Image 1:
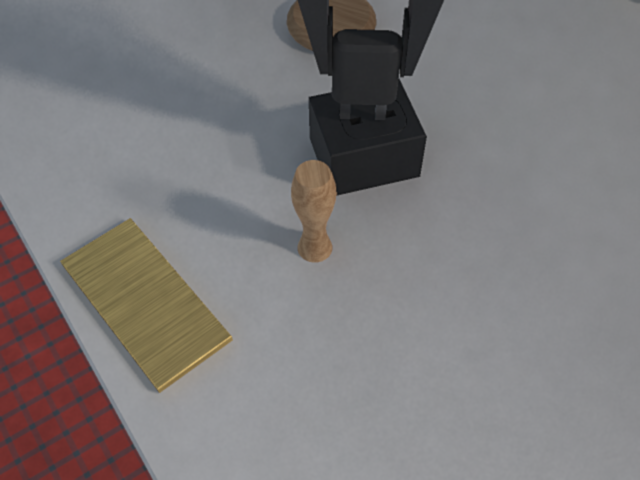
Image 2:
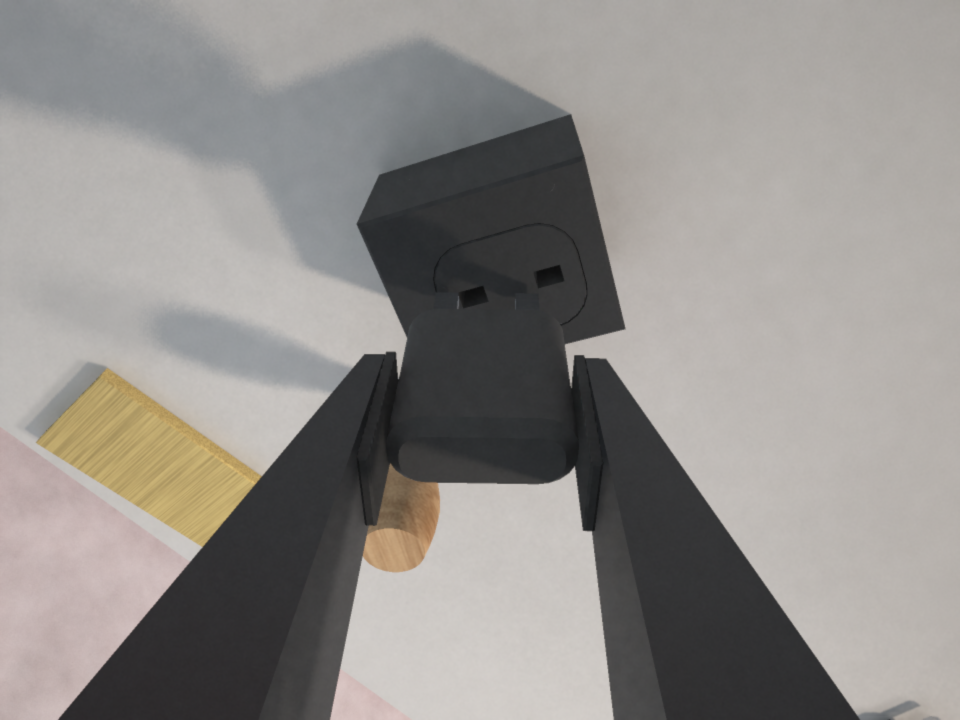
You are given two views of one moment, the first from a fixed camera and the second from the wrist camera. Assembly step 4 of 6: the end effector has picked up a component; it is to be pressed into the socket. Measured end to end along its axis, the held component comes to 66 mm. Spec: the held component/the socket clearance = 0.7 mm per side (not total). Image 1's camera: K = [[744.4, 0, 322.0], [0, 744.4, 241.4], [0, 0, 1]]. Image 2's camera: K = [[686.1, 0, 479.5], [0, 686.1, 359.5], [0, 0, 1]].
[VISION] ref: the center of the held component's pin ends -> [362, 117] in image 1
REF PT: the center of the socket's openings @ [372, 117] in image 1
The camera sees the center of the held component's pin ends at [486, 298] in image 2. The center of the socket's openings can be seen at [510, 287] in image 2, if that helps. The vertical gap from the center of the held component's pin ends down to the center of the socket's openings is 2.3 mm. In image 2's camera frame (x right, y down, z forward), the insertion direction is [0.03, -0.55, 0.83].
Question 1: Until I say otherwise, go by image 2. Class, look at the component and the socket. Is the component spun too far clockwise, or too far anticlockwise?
clockwise
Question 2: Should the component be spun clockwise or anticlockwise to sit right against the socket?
anticlockwise
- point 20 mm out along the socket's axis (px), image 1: [374, 94]
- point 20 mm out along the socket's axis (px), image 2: [511, 323]
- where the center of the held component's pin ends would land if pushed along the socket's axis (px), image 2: [487, 294]
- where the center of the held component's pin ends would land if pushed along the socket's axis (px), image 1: [362, 120]
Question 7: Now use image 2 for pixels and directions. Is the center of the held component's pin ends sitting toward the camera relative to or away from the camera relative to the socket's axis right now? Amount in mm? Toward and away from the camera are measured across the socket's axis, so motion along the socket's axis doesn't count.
2 mm away
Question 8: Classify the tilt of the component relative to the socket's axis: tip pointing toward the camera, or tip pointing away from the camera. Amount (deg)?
1.1° toward
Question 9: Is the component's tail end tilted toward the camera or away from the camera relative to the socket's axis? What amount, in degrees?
1.1° away
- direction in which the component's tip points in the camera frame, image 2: [0.02, -0.57, 0.82]
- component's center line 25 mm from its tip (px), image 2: [485, 348]
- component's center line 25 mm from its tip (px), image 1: [364, 89]
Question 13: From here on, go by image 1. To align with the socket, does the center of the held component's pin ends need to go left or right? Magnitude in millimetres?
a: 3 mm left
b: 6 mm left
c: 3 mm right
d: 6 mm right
d
